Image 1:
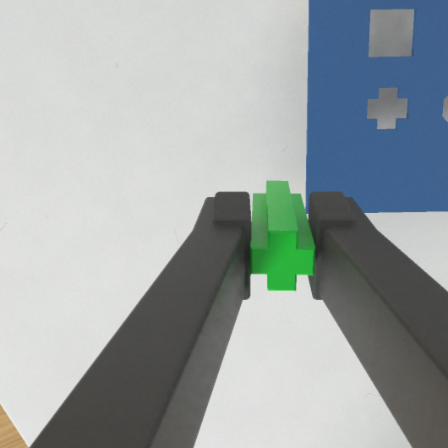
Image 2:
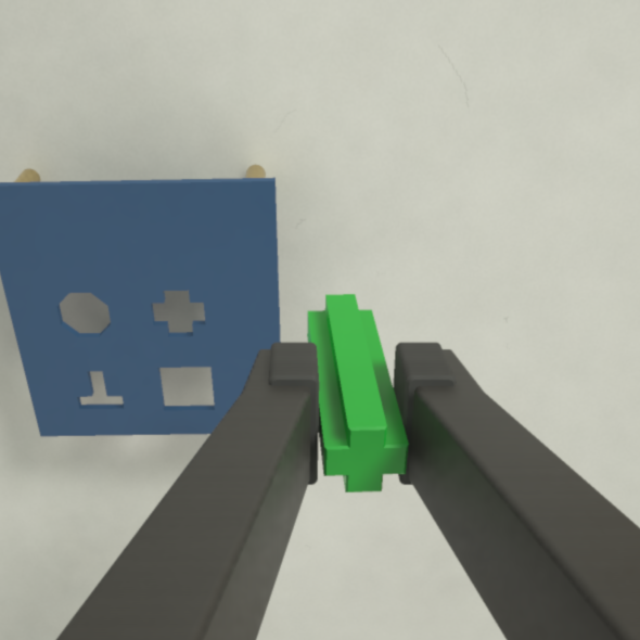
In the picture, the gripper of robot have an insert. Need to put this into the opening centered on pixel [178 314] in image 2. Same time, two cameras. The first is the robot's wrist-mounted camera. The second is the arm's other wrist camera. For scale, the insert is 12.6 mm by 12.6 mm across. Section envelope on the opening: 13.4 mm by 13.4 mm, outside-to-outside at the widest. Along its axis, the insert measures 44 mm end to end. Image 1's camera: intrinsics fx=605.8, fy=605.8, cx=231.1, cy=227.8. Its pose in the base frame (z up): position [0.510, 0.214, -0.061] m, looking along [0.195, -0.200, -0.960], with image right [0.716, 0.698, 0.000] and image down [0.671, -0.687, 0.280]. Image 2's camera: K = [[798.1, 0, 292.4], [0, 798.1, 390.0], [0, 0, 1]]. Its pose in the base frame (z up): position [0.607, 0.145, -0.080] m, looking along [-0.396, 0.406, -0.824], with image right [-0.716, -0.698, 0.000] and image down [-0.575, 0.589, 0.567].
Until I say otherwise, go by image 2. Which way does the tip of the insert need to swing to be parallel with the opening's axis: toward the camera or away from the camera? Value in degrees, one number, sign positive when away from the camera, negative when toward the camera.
-1

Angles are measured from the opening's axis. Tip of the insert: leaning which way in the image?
Left

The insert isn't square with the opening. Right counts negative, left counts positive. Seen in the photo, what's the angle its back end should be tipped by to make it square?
2°

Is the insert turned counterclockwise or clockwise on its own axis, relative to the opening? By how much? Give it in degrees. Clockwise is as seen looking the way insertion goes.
Clockwise, 1 degree

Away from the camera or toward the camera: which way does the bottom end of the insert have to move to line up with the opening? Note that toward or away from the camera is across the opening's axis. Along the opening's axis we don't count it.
Away
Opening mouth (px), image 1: [388, 109]
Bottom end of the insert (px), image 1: [276, 203]
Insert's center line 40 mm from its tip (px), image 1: [281, 254]
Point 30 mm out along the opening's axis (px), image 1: [415, 119]
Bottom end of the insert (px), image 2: [339, 322]
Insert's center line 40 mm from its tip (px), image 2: [362, 445]
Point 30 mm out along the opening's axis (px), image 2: [162, 379]
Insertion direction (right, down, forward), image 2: [0.00, -0.57, 0.82]
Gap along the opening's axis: 41.1 mm
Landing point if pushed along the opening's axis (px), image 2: [330, 237]
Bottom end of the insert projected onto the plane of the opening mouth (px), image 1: [267, 173]
